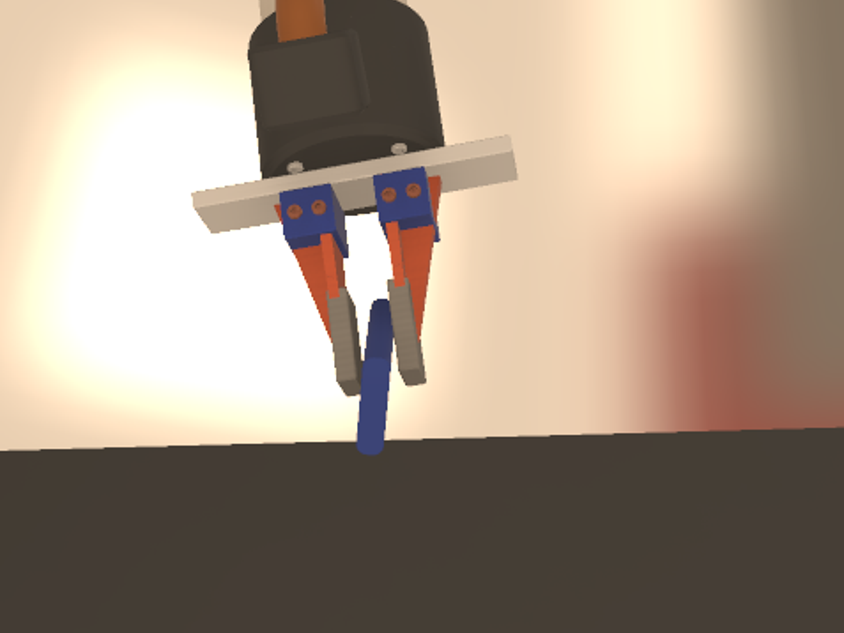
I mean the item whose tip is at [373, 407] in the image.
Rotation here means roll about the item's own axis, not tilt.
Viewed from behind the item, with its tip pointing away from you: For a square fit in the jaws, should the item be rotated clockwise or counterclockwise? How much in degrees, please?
16° clockwise

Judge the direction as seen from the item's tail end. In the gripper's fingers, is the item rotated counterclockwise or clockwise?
counterclockwise

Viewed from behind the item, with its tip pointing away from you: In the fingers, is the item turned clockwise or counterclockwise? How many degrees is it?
16° counterclockwise
